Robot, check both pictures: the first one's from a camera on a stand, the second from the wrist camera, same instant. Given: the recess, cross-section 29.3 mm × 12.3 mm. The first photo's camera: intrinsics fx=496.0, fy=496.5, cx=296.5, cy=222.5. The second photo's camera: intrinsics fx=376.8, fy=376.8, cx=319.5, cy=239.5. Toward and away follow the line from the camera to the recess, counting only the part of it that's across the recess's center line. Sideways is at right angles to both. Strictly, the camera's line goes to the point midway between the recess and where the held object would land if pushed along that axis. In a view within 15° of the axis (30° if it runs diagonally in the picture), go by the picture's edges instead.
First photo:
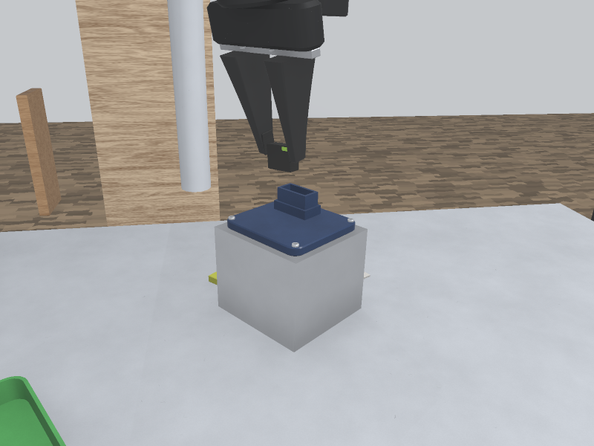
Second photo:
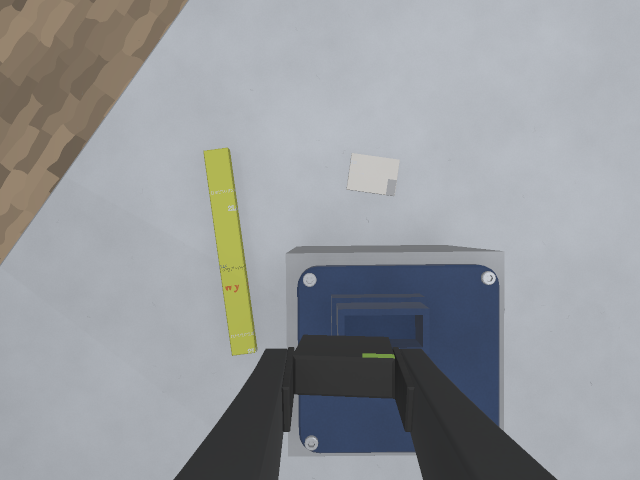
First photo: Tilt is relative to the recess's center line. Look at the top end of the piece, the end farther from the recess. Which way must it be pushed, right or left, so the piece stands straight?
Right

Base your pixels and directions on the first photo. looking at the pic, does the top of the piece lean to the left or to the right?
left

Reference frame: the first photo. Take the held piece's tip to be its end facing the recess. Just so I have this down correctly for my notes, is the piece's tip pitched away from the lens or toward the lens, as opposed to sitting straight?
Toward

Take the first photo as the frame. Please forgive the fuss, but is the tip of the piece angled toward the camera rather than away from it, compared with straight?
Yes

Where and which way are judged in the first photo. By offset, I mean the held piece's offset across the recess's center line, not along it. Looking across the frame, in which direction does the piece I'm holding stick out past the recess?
To the left.

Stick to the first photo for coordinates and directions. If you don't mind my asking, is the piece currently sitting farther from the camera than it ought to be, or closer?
farther

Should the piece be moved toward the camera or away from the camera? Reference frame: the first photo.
toward the camera

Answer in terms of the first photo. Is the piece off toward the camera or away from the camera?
away from the camera
